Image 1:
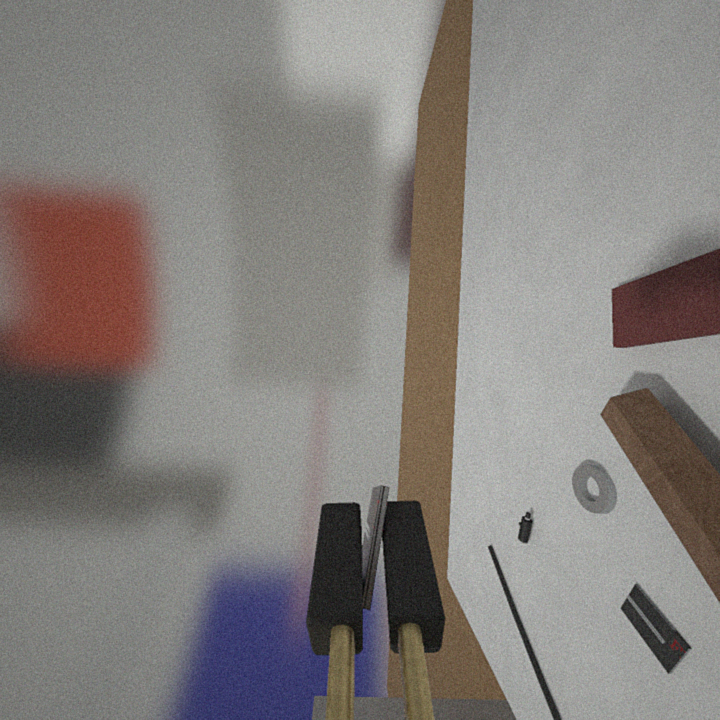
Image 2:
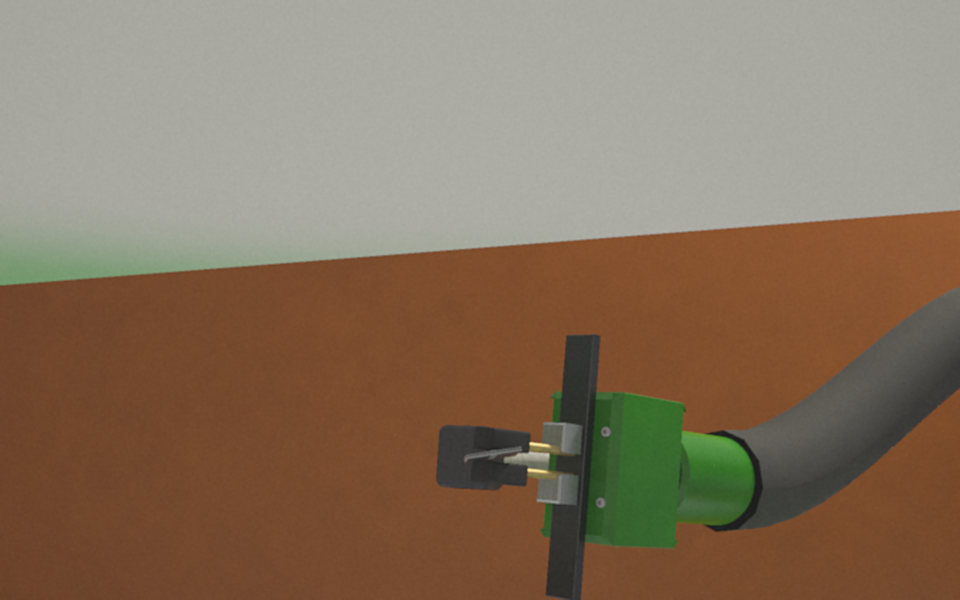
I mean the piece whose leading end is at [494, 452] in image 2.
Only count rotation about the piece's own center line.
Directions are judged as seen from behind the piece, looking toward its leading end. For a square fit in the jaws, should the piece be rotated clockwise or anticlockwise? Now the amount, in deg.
anticlockwise, 14°

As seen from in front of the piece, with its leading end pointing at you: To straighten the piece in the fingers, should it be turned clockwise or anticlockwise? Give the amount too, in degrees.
clockwise, 14°

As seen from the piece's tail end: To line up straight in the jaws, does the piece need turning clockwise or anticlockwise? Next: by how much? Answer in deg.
anticlockwise, 14°

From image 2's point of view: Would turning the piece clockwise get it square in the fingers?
yes
